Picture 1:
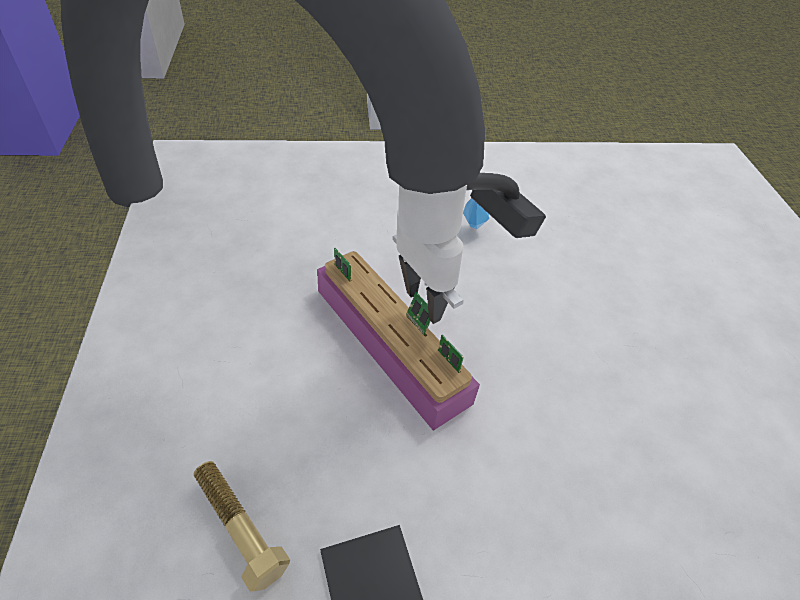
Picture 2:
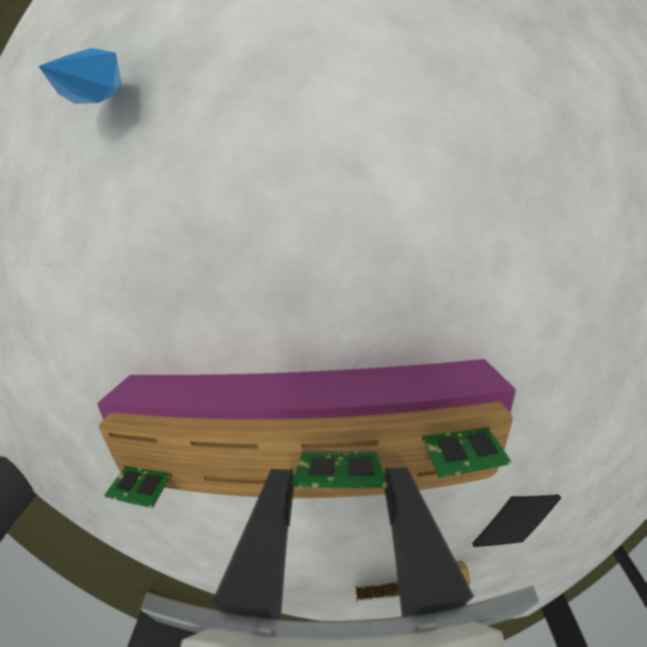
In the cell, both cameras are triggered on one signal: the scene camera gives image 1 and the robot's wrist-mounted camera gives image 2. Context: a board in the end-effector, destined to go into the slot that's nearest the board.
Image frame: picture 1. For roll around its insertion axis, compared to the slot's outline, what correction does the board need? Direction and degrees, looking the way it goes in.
Counterclockwise 3°
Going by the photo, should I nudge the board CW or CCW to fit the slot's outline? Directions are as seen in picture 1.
Nudge it 3° CCW.
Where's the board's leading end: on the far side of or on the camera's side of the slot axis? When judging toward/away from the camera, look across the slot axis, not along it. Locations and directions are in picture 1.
camera's side
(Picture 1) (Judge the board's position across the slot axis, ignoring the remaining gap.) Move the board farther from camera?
Yes
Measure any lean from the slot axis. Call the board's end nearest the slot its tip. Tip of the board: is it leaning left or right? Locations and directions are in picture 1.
Left.
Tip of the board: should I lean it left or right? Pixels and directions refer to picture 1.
Right.
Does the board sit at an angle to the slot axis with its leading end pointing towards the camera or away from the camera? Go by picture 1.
towards
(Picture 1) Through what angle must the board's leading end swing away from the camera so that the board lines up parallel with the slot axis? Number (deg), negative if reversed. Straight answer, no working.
+14
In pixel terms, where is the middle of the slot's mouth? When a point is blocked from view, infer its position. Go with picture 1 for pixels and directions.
(416, 325)
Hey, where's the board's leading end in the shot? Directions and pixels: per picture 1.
(414, 324)
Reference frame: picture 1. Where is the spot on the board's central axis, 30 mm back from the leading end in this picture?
(425, 302)
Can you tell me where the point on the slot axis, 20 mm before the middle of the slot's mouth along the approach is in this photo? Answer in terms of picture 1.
(418, 312)
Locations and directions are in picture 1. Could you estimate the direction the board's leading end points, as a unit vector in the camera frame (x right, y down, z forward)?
[-0.32, 0.76, 0.57]
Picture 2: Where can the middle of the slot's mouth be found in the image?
(339, 445)
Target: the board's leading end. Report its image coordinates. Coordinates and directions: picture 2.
(339, 452)
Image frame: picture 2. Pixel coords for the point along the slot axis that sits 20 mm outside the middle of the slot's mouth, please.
(341, 478)
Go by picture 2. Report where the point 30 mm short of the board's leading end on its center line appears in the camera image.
(339, 486)
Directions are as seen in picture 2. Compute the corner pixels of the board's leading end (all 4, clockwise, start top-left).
(302, 450), (377, 450), (377, 454), (302, 453)
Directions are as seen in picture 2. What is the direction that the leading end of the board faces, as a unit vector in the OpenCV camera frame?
[0.03, 0.01, 1.00]
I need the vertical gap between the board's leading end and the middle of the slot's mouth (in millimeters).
2.6 mm
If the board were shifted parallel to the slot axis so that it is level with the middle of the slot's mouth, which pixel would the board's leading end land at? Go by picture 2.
(339, 449)
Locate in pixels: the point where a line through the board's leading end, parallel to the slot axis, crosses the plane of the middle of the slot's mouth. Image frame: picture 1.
(414, 326)
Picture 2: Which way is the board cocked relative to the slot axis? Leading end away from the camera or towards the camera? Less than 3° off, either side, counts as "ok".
away
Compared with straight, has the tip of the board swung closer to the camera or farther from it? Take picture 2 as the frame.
farther
